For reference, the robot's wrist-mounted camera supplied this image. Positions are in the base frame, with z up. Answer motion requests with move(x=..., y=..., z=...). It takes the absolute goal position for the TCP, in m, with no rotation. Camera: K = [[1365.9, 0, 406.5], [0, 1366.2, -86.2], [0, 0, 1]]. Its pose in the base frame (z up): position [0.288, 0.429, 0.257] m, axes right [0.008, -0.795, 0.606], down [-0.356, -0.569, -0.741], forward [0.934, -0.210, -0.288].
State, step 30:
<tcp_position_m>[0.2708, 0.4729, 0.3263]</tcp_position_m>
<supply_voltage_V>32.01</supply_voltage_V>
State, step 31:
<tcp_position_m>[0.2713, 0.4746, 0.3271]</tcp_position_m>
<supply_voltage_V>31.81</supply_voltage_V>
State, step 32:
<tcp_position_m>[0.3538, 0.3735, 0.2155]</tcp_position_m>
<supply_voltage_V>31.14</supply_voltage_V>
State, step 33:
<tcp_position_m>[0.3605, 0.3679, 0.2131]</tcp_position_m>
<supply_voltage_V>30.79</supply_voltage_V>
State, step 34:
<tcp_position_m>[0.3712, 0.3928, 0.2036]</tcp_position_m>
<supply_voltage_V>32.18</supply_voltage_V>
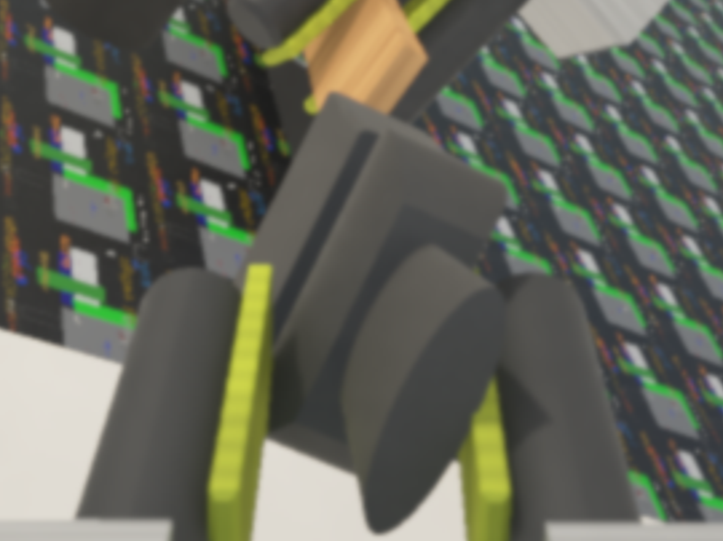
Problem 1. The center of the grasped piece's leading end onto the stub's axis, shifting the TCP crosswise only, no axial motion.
move(x=0.3733, y=0.3924, z=0.2122)
